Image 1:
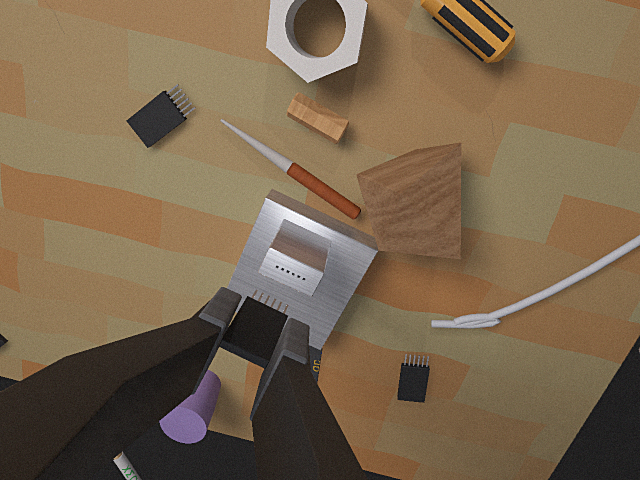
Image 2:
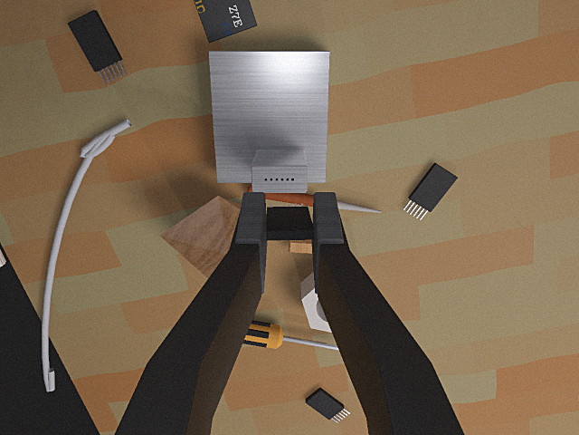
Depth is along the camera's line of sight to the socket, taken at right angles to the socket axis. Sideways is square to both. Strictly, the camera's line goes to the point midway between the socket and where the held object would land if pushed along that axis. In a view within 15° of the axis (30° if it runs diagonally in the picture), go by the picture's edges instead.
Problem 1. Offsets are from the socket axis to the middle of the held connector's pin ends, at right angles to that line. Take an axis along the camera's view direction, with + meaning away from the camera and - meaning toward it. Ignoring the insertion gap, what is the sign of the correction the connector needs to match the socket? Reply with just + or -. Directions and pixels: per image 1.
+
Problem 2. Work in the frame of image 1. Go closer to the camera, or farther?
Farther.
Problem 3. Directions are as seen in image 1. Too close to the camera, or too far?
Too close.
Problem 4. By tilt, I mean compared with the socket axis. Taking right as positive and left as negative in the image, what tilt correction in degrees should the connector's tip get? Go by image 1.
-2.8°
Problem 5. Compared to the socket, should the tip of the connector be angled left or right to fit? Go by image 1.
Left.
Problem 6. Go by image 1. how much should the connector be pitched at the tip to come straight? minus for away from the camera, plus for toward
-1.6°
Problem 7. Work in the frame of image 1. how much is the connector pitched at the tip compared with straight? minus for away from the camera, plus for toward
+1.6°
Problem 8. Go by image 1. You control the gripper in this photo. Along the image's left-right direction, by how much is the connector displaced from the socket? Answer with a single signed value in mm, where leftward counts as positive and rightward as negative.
+3 mm
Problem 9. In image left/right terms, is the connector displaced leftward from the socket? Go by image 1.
Yes
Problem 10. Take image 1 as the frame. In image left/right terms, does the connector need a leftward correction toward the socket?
No
